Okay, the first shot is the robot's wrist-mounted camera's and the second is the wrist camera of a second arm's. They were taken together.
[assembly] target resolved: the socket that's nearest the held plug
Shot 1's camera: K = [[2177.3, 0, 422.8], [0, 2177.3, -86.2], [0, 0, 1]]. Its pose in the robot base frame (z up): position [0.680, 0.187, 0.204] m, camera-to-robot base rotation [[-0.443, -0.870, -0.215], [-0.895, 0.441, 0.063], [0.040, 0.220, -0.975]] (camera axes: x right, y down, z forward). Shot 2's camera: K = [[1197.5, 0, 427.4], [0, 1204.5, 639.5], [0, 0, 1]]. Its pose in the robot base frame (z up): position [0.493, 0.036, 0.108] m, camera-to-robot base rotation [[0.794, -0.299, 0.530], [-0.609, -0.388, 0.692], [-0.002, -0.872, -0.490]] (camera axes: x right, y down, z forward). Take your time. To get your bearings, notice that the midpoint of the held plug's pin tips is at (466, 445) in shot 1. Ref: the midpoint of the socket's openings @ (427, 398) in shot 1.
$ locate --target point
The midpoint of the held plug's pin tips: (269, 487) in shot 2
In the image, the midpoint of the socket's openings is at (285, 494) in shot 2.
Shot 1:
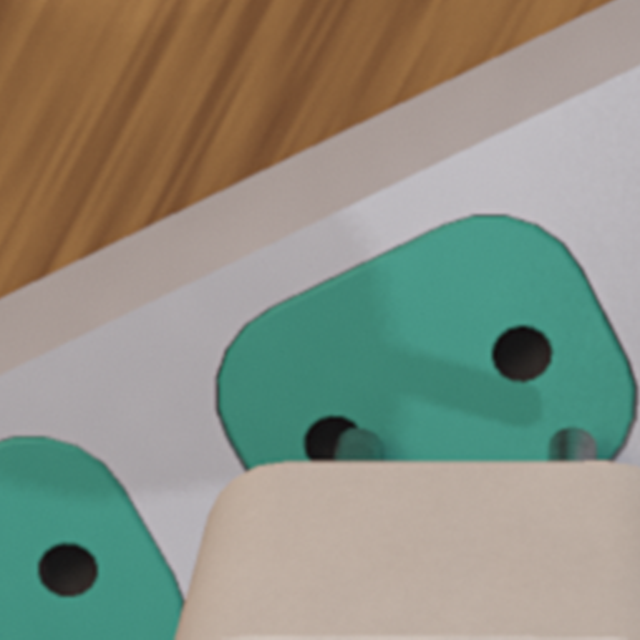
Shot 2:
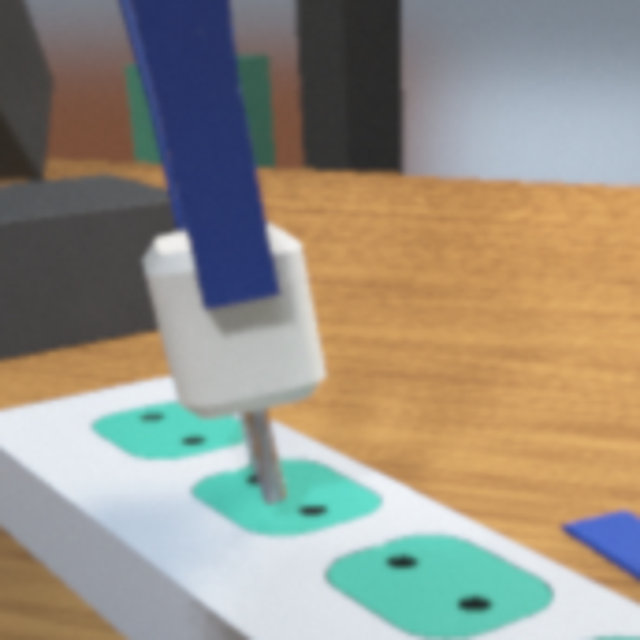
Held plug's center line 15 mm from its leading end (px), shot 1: (457, 549)
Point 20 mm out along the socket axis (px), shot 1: (437, 506)
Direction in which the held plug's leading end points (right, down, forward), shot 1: [0.07, -0.35, 0.93]
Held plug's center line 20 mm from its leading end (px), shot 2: (245, 379)
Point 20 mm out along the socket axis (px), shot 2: (279, 390)
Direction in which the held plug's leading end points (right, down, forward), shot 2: [0.15, 0.90, 0.41]
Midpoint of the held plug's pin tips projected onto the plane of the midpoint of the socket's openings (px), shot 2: (270, 502)
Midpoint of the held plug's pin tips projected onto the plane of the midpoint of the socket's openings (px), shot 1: (464, 430)
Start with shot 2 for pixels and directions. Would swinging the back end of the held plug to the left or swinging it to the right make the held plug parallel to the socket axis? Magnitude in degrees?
8.0° right
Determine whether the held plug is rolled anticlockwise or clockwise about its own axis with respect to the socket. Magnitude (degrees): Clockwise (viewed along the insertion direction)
23.6° clockwise
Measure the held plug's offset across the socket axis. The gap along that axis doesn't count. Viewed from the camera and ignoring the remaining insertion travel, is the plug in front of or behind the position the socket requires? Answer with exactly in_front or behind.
in_front
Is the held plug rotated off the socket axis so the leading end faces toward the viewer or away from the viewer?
Toward
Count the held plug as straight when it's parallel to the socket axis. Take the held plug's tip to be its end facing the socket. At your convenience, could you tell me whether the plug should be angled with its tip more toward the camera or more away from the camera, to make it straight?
Away
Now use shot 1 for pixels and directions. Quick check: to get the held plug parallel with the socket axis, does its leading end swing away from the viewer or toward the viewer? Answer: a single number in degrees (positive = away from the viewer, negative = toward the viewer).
7.0
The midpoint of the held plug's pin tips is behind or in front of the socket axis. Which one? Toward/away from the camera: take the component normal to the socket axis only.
Behind
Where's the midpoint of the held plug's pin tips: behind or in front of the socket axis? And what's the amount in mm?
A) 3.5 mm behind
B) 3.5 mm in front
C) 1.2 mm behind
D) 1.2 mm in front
A
